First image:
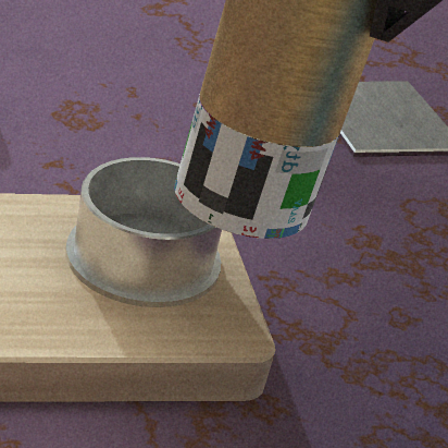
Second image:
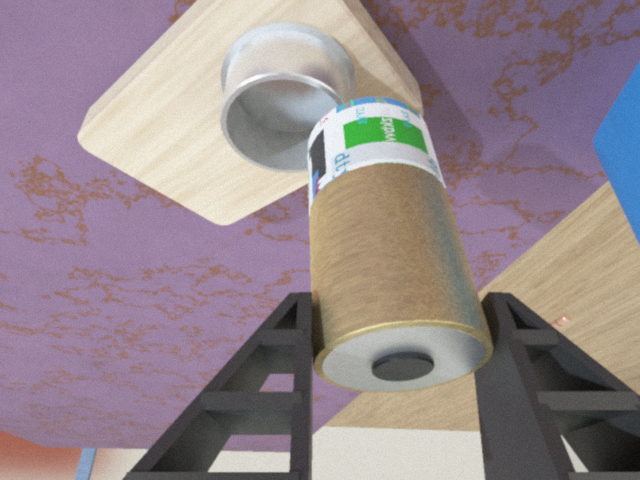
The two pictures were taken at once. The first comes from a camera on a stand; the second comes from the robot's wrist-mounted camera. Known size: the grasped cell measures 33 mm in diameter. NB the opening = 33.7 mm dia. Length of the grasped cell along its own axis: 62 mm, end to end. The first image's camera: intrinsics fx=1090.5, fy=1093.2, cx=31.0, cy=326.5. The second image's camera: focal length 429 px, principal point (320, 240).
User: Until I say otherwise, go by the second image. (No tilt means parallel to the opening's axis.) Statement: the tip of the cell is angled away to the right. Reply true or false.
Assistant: false
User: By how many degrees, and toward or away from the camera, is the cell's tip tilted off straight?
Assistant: 6 degrees, away from the camera.
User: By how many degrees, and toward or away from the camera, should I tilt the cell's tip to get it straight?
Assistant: 6 degrees, toward the camera.
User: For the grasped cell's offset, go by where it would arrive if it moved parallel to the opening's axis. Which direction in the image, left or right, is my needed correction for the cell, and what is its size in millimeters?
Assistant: Left, 22.6 mm
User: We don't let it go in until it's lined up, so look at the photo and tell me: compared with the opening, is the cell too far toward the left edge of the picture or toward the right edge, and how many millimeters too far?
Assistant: Toward the right edge, 22.6 mm
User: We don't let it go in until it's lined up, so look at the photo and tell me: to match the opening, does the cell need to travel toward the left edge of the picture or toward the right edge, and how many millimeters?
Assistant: Toward the left edge, 22.6 mm
